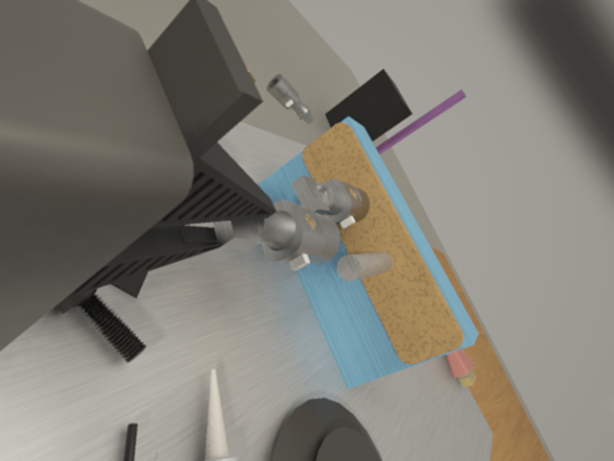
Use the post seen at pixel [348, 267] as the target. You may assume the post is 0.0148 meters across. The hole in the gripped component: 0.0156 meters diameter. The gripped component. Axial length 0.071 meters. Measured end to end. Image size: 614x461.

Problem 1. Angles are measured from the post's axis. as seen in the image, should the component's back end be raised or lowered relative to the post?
it should be lowered.
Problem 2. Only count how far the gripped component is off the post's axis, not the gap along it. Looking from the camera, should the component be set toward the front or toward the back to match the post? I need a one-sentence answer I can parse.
It should be set toward the front.
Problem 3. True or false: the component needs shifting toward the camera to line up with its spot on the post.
True
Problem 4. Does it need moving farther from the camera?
No.
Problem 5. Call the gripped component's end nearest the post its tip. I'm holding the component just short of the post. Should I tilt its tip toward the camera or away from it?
Away from the camera.
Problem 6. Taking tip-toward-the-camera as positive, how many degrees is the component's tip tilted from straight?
3 degrees
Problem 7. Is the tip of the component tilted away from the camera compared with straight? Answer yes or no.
no
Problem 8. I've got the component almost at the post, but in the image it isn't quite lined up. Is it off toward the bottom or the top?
top
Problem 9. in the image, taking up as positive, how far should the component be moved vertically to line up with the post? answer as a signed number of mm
-16.9 mm
